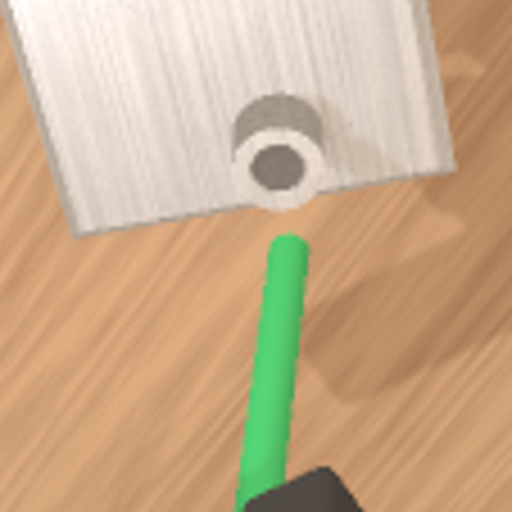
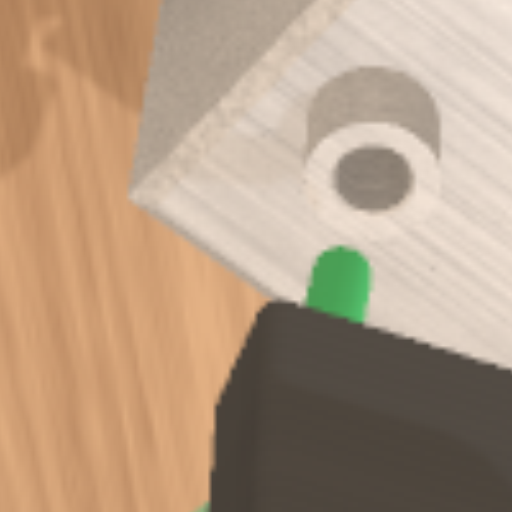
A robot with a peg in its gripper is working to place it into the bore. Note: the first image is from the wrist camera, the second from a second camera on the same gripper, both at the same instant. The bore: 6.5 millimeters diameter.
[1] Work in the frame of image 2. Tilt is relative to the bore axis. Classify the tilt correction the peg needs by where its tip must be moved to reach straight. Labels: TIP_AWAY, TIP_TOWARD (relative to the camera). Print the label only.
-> TIP_TOWARD
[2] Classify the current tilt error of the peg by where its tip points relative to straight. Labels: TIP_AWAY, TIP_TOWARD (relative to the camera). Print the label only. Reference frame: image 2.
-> TIP_AWAY
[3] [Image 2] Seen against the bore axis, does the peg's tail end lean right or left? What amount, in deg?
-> left, 3.7°
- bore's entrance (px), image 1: (278, 169)
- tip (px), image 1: (289, 247)
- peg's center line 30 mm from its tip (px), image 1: (265, 442)
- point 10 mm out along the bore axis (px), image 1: (278, 210)
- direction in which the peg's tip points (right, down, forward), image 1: [0.15, -0.70, 0.70]
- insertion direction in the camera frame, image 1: [0.08, -0.54, 0.84]
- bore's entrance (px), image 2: (372, 181)
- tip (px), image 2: (342, 273)
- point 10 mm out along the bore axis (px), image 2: (372, 247)
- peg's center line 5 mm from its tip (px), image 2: (337, 297)
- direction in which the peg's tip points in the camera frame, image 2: [0.12, -0.22, 0.97]
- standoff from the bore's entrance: 15.0 mm
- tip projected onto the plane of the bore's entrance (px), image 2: (345, 173)
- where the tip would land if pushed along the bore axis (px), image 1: (288, 184)
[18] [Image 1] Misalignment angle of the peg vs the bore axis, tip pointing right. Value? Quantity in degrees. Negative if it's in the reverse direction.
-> 5.2
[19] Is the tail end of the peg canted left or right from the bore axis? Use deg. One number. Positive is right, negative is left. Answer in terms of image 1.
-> -5.2
